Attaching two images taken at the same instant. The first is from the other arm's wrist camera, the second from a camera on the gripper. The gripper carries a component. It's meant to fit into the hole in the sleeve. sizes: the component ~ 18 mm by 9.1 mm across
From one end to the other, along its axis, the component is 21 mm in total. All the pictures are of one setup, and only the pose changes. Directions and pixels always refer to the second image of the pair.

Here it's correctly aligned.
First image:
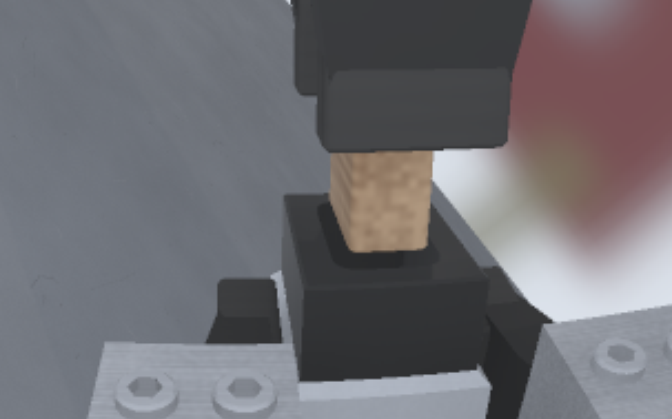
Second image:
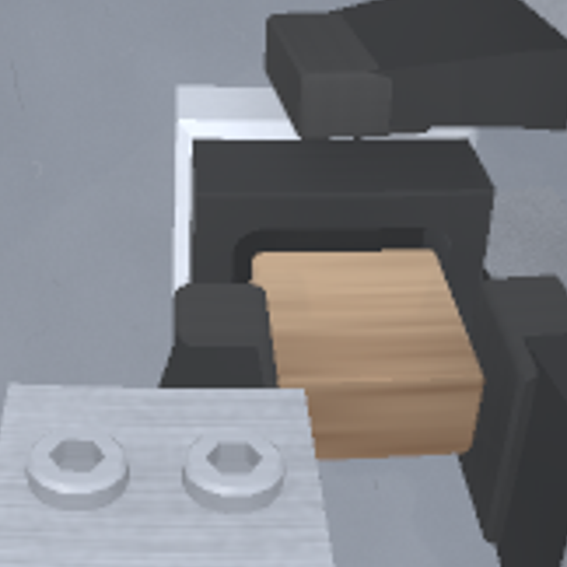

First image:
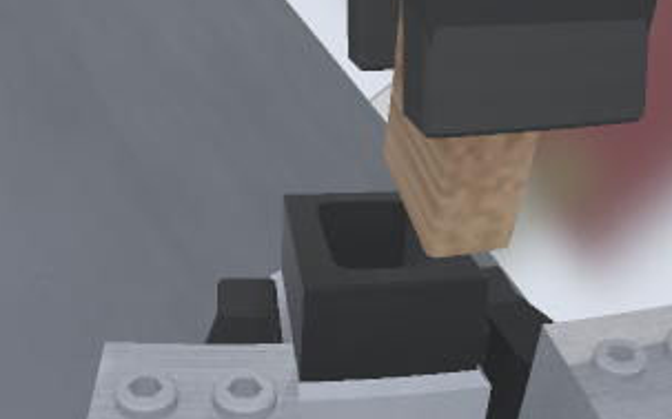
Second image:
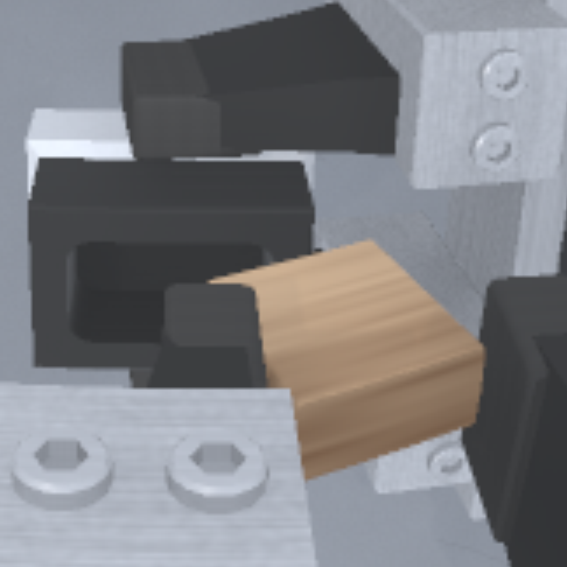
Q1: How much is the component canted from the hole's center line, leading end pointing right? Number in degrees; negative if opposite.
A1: -18.3

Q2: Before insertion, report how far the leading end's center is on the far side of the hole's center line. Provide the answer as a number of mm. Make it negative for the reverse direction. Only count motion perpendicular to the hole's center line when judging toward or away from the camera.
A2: -3

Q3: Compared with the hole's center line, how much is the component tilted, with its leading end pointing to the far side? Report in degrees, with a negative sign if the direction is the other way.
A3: -2.4

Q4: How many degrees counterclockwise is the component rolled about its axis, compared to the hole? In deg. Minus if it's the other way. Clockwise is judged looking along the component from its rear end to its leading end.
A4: 4.7

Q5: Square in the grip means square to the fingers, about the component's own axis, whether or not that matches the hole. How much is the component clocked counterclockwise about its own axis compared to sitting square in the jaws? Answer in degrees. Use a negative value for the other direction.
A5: 4.6

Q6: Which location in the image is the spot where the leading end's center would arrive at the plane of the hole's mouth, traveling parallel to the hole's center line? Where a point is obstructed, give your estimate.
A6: (284, 255)

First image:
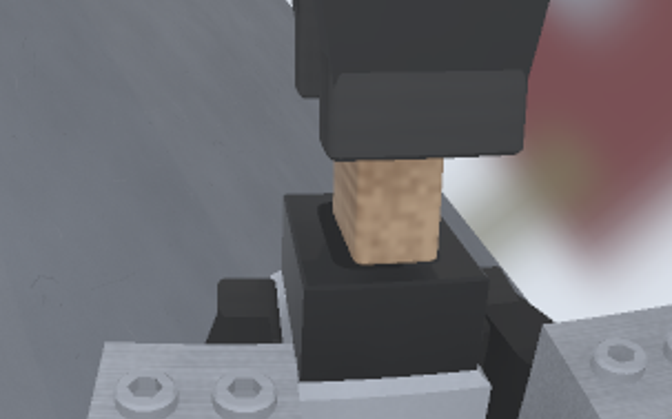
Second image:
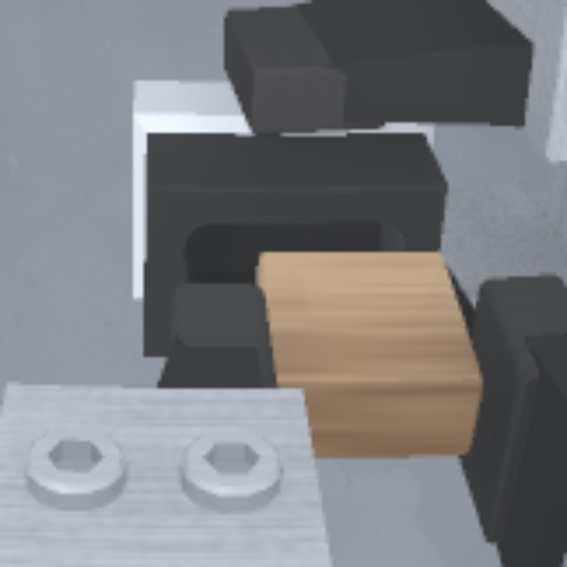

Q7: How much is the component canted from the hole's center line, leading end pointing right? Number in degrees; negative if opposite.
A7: 2.1

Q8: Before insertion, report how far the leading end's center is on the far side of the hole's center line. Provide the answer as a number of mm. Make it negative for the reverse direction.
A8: 2

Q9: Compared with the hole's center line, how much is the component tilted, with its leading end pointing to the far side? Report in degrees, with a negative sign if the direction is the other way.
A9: 0.7

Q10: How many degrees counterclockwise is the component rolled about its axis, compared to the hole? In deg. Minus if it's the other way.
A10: 0.0

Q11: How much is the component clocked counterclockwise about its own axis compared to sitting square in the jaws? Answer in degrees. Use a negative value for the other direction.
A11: 0.0

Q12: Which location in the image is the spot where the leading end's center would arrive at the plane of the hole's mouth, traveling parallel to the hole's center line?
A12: (346, 279)

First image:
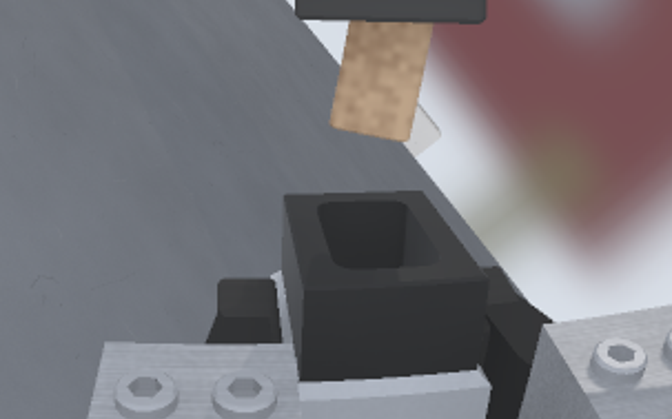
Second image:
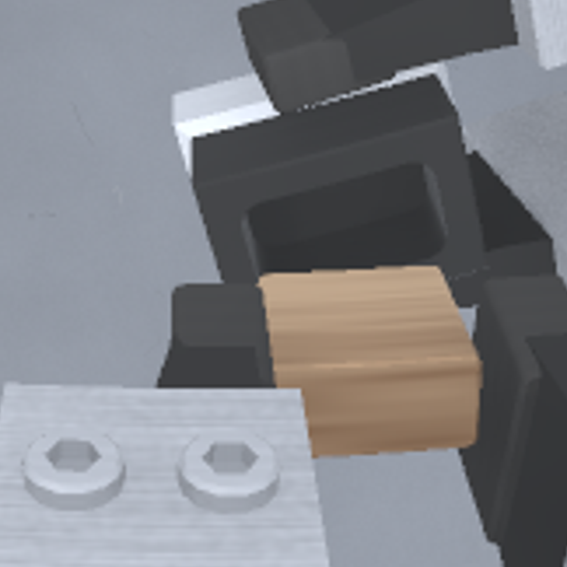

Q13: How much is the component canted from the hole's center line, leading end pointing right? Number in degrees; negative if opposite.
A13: 0.3

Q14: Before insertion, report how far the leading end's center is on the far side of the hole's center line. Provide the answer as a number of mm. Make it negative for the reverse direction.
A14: 1

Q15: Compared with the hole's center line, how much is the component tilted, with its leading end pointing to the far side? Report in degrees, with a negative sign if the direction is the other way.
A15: 9.9

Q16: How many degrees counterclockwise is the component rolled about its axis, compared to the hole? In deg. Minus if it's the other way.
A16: -12.7

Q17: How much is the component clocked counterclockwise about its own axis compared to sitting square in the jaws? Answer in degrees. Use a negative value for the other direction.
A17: 3.5

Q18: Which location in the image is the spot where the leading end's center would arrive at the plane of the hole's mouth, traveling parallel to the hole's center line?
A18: (332, 241)

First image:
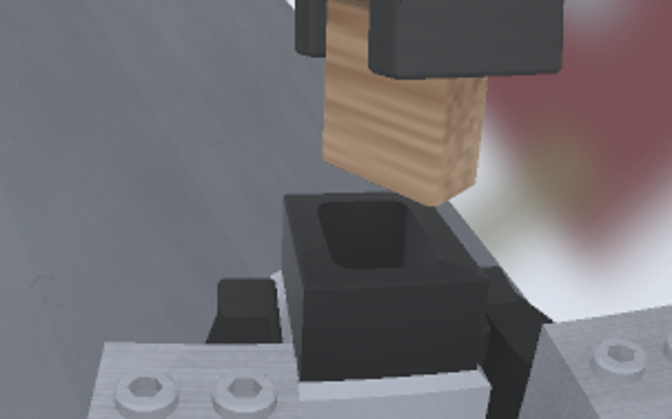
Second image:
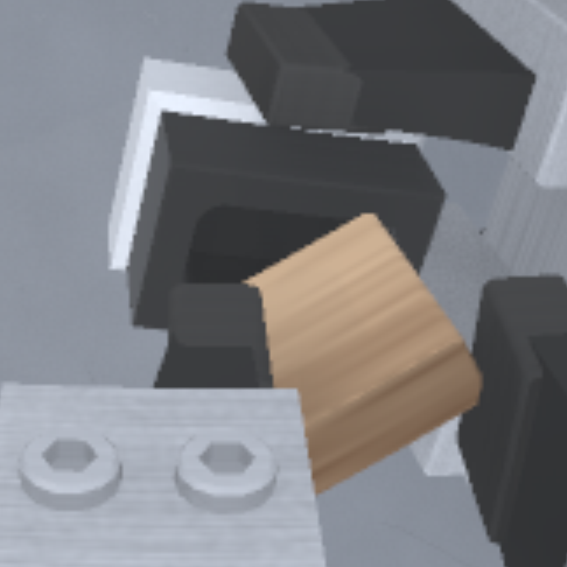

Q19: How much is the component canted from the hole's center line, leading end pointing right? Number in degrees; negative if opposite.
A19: -6.8

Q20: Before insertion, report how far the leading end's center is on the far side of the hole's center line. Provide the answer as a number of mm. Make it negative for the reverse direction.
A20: -2

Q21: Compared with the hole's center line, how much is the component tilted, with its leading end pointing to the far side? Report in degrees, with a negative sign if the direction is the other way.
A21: -4.4

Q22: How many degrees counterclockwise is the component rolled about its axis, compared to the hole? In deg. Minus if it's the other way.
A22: 38.6

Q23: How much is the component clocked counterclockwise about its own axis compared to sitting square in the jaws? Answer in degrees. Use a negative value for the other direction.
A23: 27.7

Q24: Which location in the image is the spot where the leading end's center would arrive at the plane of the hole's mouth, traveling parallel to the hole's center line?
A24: (293, 245)
